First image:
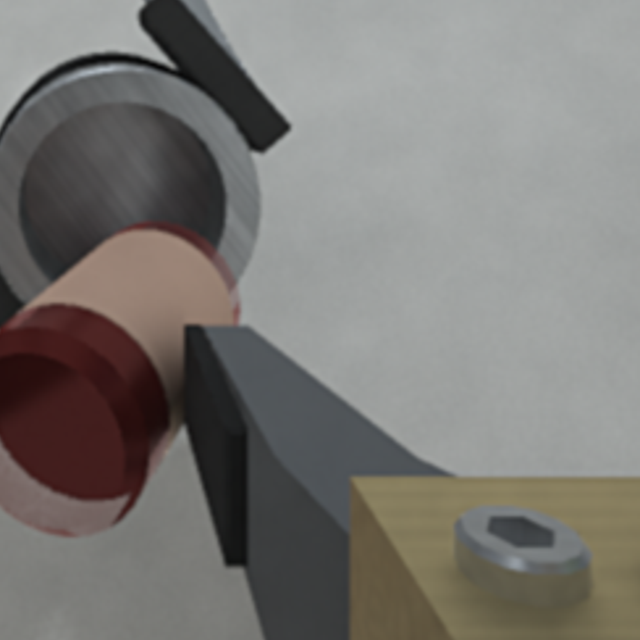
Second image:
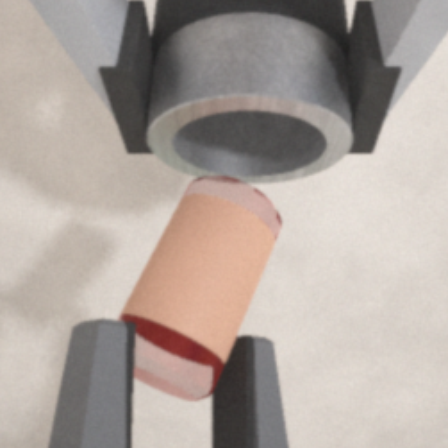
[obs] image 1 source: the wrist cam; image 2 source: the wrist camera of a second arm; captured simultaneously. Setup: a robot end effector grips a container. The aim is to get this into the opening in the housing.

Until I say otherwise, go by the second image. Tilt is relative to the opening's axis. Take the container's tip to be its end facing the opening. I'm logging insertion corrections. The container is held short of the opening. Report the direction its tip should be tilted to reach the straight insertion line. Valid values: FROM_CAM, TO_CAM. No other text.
TO_CAM
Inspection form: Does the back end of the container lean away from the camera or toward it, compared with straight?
The back end leans 11° toward the camera.
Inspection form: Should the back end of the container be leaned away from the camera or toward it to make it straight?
The back end should be leaned 11° away from the camera.
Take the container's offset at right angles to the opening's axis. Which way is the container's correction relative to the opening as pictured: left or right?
Right
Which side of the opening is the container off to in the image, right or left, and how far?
Left, 2.6 mm
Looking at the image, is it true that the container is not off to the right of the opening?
Yes
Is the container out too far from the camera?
Yes
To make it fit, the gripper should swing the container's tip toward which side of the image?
Left
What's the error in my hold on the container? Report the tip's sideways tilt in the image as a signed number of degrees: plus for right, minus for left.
21°
